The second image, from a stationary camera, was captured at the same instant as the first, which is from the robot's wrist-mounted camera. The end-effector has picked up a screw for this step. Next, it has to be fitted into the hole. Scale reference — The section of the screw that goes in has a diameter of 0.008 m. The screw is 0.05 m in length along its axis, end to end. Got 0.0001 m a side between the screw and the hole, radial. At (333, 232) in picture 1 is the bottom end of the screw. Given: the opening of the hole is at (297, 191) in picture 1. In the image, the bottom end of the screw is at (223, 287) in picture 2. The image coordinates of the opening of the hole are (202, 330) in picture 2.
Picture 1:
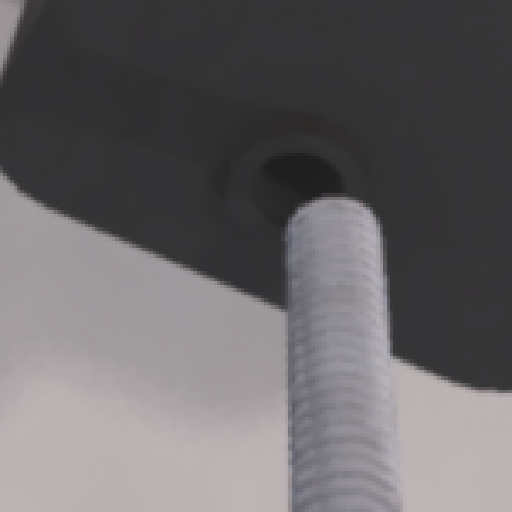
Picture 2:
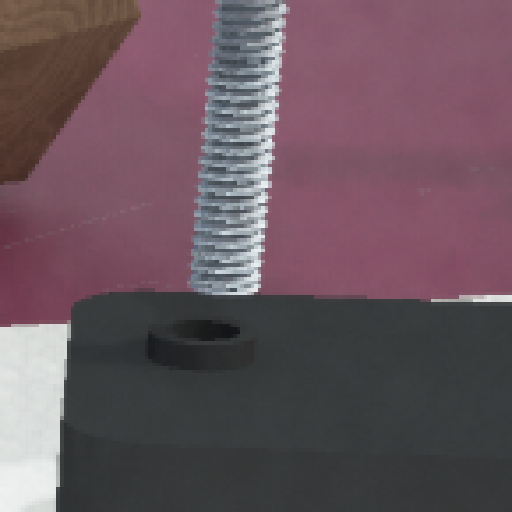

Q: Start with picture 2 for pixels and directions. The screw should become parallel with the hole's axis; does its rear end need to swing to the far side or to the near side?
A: Far side
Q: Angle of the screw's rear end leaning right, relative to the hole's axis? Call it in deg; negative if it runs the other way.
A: 2
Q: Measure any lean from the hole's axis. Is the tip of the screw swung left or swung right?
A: It's swung left.
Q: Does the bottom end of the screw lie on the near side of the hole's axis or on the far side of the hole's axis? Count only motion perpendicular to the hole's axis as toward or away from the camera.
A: Near side
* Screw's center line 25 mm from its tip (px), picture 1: (344, 476)
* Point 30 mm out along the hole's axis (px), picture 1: (283, 475)
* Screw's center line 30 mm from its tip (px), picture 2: (250, 18)
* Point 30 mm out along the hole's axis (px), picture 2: (219, 62)
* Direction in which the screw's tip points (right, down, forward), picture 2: [-0.01, 0.91, 0.42]
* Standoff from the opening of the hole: 6 mm
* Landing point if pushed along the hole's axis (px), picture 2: (220, 337)
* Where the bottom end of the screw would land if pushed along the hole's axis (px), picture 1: (333, 187)
